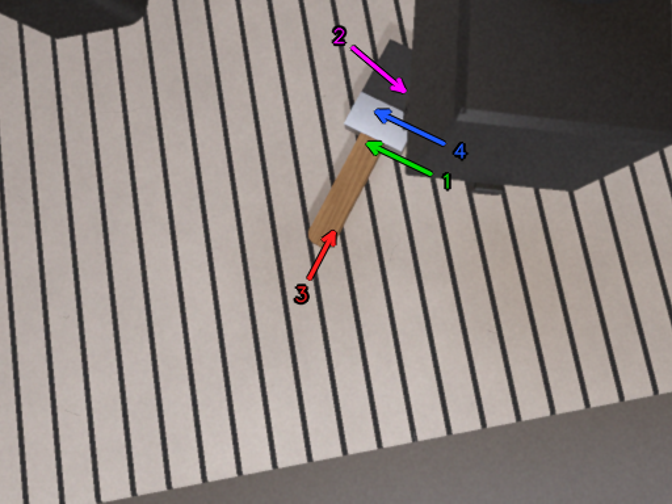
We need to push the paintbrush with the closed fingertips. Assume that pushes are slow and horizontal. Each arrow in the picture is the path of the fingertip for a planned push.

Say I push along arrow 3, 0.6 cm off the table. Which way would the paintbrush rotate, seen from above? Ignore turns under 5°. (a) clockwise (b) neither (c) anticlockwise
b
